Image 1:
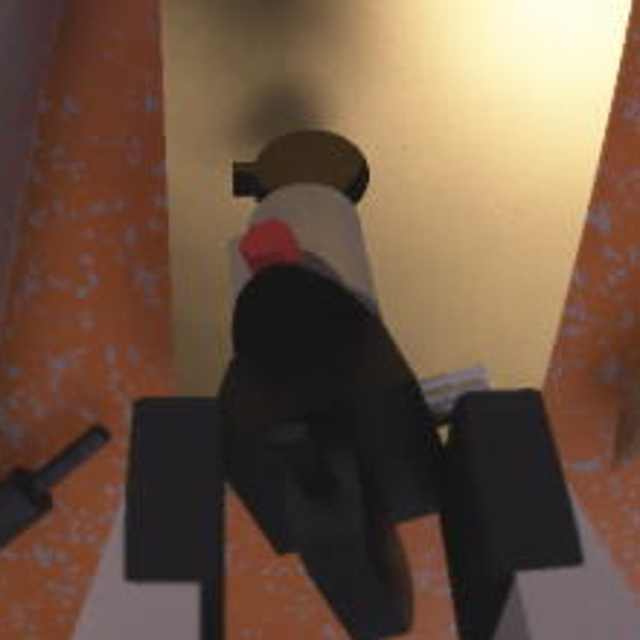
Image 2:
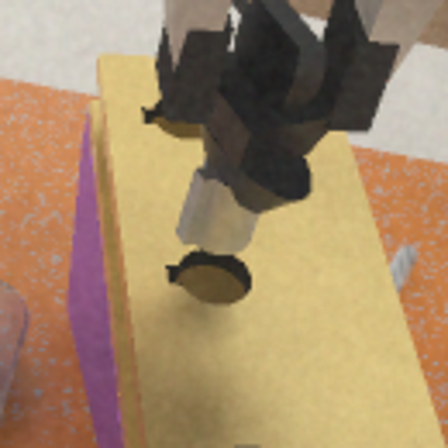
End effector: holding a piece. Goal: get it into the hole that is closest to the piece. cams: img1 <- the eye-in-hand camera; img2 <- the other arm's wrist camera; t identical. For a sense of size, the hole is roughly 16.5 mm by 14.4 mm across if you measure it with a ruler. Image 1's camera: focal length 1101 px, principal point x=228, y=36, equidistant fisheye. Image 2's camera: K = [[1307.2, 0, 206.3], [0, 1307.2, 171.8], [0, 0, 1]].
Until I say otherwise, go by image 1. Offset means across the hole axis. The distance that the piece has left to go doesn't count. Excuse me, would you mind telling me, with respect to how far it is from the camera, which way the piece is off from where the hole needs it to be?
Too near the camera
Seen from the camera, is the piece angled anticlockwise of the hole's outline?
Yes
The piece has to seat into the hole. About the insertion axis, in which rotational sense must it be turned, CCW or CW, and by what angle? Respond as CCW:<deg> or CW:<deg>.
CW:21
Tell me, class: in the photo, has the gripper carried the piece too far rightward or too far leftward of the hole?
It has carried it too far leftward.
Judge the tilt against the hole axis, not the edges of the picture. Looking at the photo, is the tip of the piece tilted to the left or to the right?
To the left.
